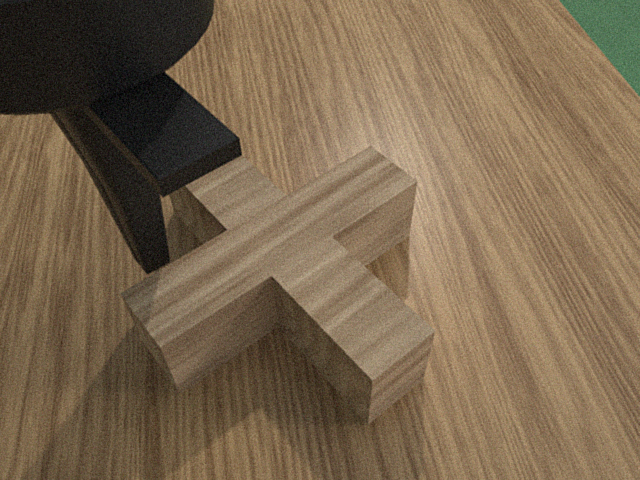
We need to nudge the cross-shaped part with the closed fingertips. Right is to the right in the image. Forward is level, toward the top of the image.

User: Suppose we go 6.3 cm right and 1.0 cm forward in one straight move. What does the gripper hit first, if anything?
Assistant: The cross-shaped part
